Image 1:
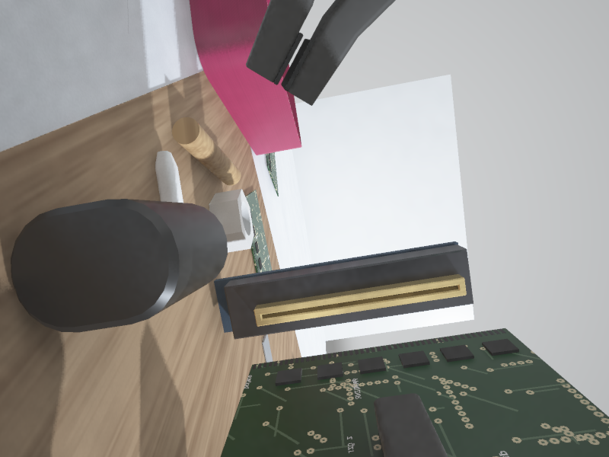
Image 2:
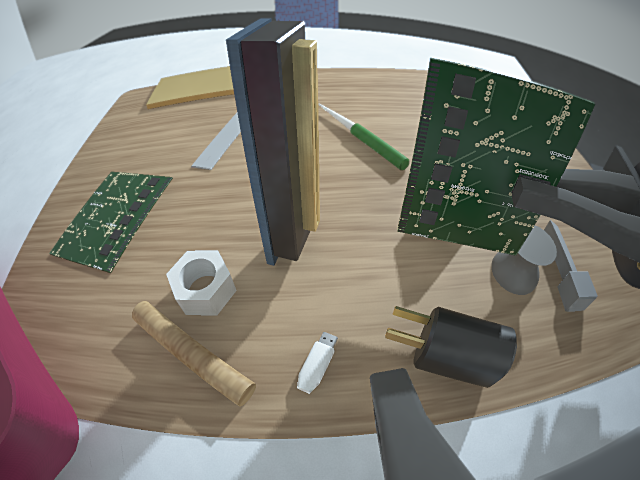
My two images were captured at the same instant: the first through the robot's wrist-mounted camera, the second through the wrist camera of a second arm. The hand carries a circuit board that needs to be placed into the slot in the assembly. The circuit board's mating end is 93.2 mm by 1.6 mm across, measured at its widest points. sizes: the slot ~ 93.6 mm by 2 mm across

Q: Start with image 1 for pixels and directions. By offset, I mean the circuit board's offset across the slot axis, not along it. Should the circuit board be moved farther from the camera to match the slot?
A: No
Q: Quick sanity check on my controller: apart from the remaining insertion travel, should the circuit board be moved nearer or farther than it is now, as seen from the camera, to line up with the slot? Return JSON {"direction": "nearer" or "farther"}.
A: {"direction": "nearer"}
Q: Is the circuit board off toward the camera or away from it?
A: away
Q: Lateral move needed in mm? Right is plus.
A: -1.4 mm
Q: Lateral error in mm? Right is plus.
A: 1.4 mm
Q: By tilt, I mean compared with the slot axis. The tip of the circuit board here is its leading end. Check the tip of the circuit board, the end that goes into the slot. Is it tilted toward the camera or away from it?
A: Toward the camera
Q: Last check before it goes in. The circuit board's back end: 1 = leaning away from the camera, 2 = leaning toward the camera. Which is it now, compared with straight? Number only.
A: 1
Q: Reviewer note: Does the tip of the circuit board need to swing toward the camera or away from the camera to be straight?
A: The tip needs to swing 2° away from the camera.
